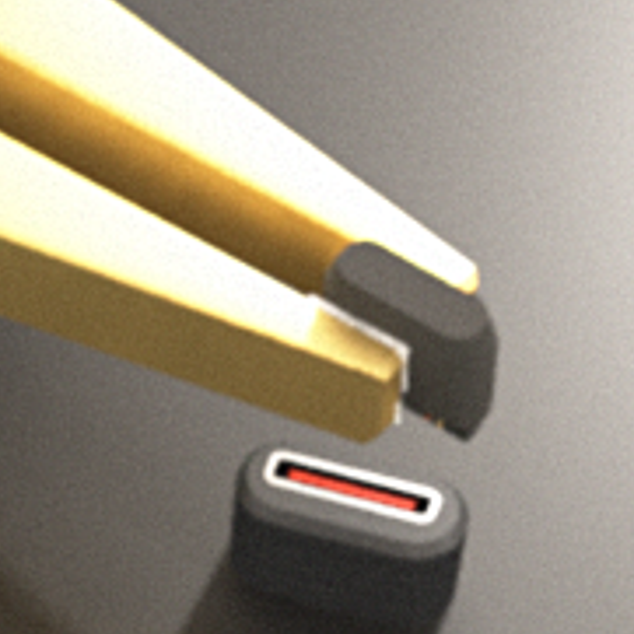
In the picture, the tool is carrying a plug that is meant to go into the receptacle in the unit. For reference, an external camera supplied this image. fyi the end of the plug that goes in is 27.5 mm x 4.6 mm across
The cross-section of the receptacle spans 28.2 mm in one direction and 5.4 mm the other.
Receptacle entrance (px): (352, 486)
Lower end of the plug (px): (405, 394)
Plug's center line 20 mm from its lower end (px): (410, 325)
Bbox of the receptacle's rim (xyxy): [268, 455, 435, 518]
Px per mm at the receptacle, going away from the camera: 4.4
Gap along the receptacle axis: 21.6 mm
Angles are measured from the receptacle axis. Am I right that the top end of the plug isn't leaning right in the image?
Yes
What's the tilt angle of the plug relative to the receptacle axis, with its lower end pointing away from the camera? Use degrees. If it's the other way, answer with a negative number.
12
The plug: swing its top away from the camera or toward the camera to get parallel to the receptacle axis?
Away
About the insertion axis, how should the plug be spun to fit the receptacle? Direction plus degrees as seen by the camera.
CCW 18°
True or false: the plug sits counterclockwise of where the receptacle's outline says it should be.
False.
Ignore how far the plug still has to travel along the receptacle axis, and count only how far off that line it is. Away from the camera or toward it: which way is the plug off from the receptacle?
away
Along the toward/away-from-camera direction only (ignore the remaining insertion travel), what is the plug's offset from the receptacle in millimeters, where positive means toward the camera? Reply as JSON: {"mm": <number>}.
{"mm": -1.5}
